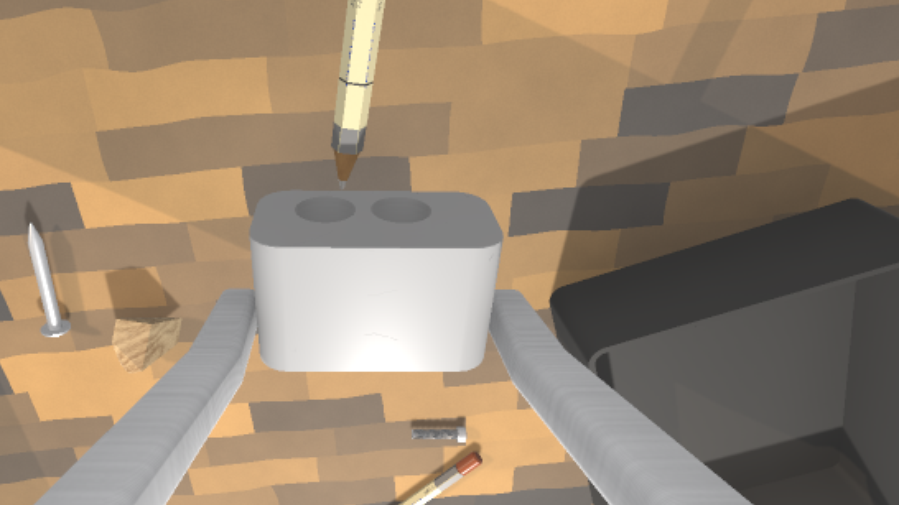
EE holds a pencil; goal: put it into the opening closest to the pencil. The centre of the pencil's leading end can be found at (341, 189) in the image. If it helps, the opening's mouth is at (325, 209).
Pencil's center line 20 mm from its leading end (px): (352, 109)
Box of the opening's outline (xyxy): [294, 196, 355, 222]
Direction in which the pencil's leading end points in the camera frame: [-0.13, 0.83, 0.54]

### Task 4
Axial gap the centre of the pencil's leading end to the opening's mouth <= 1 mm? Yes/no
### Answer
No
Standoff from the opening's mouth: 6.2 mm
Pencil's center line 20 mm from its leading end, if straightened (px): (341, 107)
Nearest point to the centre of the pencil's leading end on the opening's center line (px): (325, 186)
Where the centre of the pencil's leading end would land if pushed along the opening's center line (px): (341, 211)

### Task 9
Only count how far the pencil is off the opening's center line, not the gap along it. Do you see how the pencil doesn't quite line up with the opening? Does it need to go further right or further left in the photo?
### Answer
It needs to go further left.

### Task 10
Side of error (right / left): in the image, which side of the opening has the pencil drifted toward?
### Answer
Right

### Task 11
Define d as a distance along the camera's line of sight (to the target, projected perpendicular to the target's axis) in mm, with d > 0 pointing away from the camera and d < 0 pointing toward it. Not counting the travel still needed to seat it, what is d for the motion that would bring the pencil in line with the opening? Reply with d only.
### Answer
1.7

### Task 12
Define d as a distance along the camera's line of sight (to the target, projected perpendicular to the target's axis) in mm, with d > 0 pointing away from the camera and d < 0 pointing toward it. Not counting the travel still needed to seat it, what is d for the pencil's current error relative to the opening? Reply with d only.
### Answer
-1.7

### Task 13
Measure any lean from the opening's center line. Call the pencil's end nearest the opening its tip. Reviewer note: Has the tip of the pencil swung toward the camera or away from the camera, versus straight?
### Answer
The tip has swung 3° away from the camera.

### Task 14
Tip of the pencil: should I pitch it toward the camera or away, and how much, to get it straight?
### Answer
Toward, 3°

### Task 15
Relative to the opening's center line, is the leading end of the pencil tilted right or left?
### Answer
Left

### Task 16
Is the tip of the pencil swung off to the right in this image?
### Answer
No.
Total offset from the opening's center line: 4.4 mm
